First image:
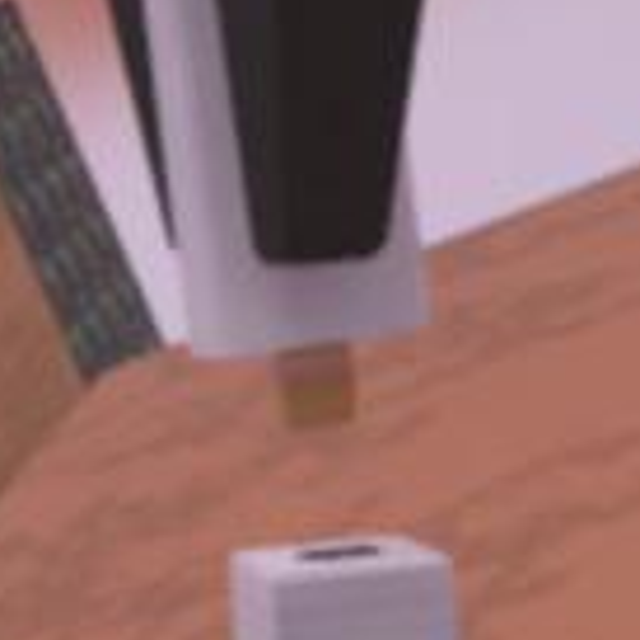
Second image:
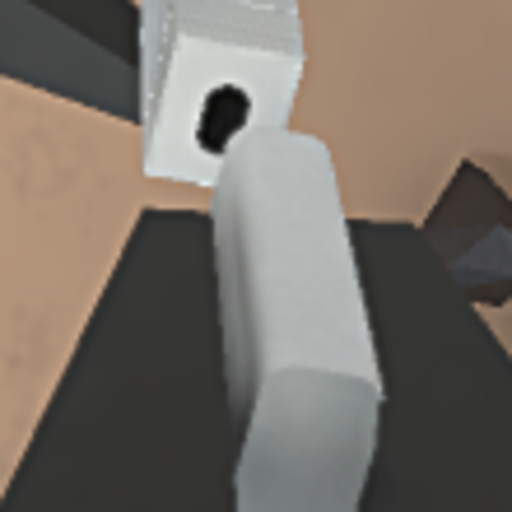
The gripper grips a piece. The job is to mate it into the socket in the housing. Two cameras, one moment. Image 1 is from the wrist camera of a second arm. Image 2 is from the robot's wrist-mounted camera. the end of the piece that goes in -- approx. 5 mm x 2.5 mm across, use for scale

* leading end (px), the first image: (321, 424)
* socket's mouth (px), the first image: (339, 553)
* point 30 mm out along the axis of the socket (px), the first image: (309, 65)
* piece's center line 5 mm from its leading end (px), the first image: (310, 344)
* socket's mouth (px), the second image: (223, 120)
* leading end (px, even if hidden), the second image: (250, 187)
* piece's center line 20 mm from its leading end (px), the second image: (278, 365)
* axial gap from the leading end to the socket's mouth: 7.8 mm
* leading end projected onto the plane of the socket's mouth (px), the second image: (245, 122)
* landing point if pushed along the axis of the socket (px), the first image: (328, 549)
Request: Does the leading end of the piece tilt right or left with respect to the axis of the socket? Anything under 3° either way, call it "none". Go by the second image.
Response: none
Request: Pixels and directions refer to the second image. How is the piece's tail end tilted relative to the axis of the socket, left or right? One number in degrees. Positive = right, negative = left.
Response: 1.9
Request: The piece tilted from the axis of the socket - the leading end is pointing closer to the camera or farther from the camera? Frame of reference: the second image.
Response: farther
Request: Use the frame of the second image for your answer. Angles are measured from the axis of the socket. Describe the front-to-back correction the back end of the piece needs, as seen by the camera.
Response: Leaning away from the camera
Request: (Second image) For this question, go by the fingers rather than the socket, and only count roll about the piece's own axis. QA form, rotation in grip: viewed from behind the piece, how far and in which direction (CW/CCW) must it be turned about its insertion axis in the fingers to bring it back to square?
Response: 10.2° CCW
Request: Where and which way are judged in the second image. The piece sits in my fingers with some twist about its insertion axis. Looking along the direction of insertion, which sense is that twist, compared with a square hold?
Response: Clockwise
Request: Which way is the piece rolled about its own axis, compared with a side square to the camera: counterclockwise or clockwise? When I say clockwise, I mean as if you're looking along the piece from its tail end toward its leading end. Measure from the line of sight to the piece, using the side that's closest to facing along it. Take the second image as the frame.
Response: clockwise
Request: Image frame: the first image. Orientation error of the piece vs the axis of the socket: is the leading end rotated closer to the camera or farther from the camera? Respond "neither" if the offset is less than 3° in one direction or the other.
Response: neither
